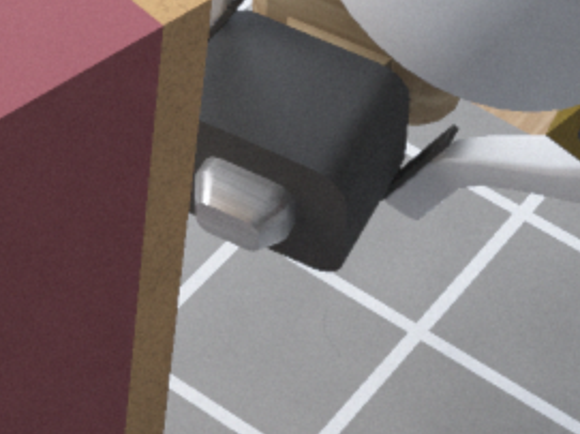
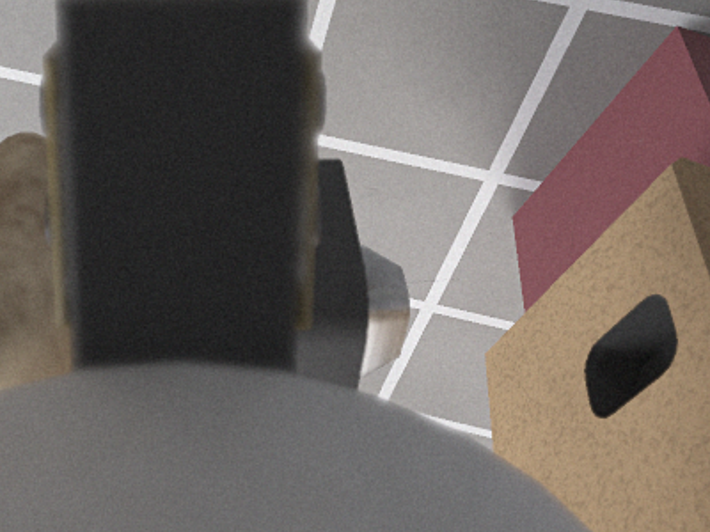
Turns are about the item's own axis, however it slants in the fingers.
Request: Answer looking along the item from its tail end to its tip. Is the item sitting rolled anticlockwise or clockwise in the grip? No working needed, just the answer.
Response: clockwise
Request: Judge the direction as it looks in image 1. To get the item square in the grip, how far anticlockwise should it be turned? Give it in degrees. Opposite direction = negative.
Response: -25
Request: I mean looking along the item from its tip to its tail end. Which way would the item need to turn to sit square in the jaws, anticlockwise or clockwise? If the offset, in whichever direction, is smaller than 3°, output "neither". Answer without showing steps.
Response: clockwise
